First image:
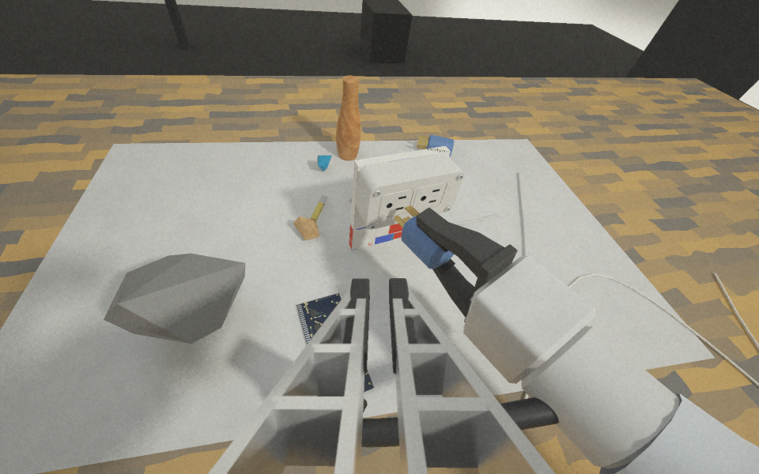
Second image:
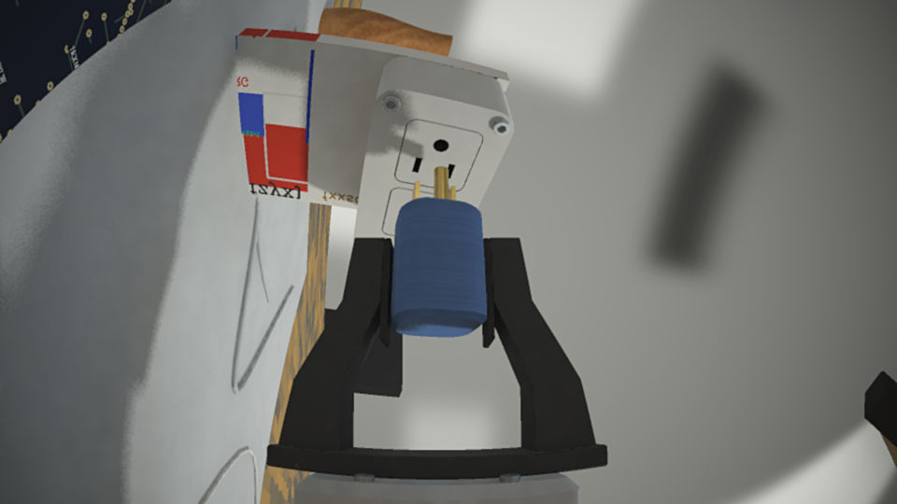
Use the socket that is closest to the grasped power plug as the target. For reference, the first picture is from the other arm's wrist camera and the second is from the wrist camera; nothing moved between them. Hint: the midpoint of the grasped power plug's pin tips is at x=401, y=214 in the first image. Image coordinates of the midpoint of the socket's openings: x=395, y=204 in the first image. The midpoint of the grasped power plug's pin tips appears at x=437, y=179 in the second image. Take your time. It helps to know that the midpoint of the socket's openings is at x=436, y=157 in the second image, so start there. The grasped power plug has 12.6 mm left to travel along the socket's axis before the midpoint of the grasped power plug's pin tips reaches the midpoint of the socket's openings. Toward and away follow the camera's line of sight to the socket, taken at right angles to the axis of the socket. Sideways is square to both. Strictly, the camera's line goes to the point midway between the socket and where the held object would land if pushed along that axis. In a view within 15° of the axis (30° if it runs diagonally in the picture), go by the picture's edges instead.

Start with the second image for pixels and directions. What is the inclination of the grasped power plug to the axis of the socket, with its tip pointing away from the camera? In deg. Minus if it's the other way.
-13

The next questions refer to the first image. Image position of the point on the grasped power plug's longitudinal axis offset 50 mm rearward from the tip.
x=443, y=254

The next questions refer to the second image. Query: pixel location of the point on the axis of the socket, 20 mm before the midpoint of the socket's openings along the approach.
x=437, y=194

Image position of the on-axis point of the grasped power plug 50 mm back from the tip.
x=437, y=322

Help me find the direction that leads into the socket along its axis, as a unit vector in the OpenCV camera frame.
[0.00, -0.80, 0.60]

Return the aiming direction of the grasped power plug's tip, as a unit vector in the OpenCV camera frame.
[0.00, -0.91, 0.41]

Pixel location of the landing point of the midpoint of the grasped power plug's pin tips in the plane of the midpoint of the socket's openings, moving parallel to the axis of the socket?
x=437, y=157

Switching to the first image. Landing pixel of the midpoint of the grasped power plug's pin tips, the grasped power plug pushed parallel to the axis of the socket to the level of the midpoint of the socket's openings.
x=395, y=204

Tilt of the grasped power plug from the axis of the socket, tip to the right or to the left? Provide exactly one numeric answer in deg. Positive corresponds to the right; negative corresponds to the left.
-12

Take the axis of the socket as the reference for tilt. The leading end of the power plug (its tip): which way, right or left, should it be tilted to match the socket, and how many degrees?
Right, 12°
